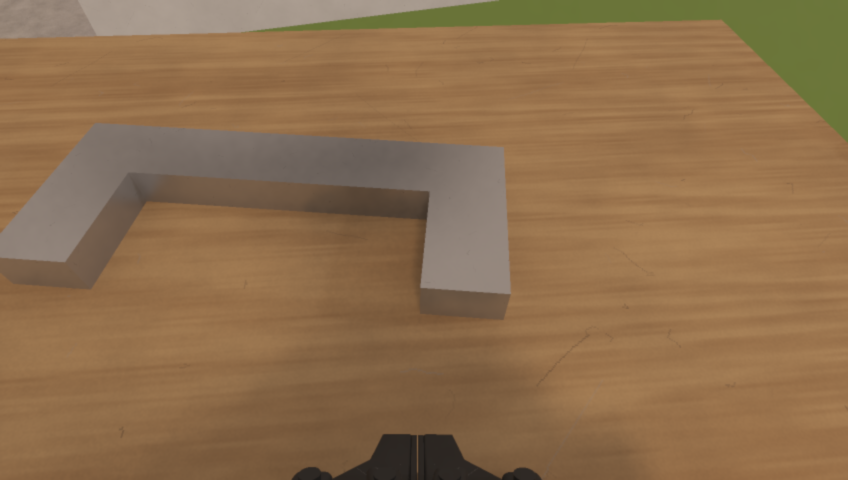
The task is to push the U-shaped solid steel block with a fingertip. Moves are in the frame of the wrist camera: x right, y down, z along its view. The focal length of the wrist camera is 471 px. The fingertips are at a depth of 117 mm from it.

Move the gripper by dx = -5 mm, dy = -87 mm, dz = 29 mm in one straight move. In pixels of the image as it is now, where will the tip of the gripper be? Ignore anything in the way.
(402, 141)

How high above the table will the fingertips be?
44 mm

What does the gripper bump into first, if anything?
Nothing
